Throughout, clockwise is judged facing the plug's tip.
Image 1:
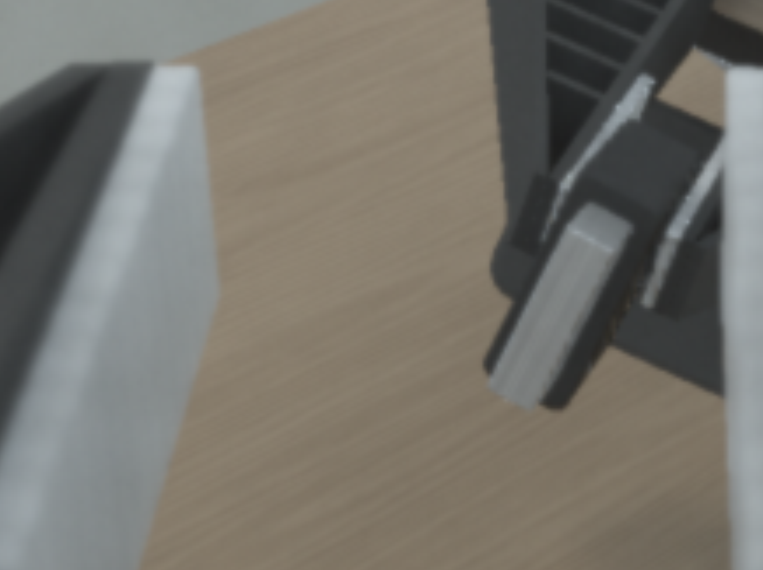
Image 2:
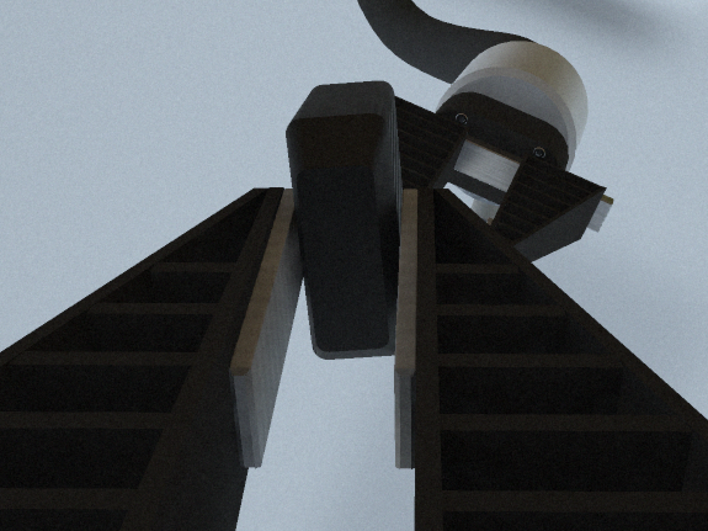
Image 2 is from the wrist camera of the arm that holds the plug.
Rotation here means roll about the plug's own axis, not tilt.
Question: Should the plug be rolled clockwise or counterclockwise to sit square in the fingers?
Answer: counterclockwise
